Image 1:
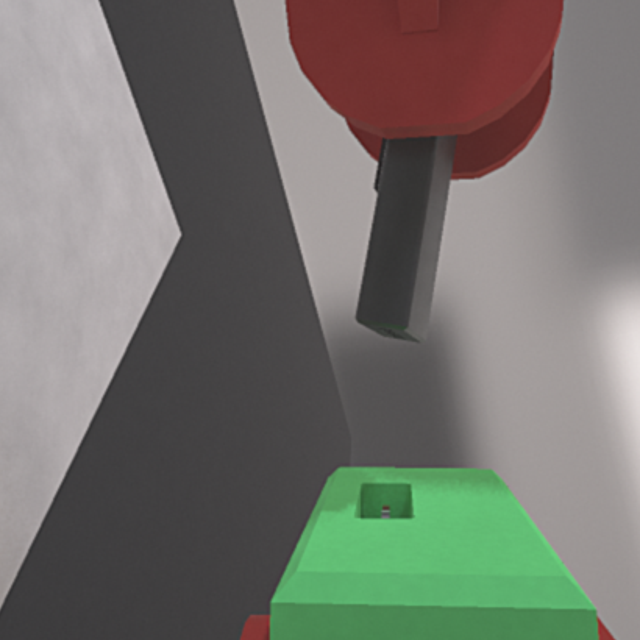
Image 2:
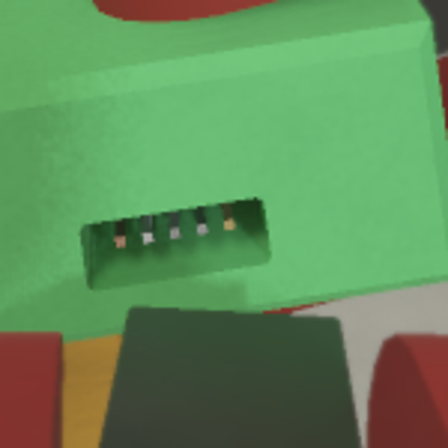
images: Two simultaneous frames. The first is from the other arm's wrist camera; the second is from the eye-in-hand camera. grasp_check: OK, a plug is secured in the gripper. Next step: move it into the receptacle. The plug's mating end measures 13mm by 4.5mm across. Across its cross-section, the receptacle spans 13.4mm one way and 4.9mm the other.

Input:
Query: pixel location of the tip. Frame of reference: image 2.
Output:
[233, 348]
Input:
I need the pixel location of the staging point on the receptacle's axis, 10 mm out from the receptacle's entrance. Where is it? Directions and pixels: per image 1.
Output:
[383, 384]
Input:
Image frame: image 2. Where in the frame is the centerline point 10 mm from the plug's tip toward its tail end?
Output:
[231, 430]
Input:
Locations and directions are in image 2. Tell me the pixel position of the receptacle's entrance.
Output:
[175, 244]
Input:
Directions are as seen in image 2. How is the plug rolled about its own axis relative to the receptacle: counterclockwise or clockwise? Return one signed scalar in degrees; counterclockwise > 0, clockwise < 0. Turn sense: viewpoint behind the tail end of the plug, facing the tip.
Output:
-9
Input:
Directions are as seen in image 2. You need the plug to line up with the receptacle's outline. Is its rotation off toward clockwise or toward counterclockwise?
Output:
It's off toward clockwise.
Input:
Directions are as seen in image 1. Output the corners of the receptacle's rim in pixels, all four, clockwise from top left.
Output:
[361, 482], [410, 483], [414, 519], [353, 518]
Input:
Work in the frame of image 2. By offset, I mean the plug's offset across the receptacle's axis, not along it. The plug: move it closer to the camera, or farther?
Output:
Farther
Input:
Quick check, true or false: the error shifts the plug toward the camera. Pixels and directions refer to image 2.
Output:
True
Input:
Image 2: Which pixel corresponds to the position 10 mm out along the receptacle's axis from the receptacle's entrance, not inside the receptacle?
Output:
[182, 327]
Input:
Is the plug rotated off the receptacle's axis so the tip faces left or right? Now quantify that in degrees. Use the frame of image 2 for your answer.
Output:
4° right
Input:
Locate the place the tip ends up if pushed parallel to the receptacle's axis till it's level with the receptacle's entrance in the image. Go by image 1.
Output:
[395, 507]
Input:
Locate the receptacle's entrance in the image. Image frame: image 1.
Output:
[385, 499]
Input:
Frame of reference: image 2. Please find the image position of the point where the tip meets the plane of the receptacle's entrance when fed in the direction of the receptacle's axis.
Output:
[215, 225]
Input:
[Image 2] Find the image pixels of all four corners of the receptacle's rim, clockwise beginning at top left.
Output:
[78, 225], [263, 196], [272, 263], [87, 292]
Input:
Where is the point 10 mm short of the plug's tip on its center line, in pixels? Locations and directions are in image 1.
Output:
[410, 226]
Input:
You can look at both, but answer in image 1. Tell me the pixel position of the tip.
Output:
[392, 333]
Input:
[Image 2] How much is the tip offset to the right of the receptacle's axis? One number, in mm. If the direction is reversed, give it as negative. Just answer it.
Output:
3.0
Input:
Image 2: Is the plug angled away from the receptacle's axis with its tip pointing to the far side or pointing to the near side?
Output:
far side
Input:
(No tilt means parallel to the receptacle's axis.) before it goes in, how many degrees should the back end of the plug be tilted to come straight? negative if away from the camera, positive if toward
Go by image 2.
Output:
-10°
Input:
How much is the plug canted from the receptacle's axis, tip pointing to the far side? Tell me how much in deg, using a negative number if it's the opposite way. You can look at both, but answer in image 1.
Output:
-4
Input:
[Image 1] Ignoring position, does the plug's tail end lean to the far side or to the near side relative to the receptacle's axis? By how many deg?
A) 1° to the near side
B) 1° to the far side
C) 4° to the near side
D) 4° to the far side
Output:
D
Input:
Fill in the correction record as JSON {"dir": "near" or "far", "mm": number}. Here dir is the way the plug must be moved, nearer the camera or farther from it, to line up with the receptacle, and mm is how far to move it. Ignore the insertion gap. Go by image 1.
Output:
{"dir": "far", "mm": 3.1}
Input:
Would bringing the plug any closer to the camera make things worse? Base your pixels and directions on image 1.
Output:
Yes
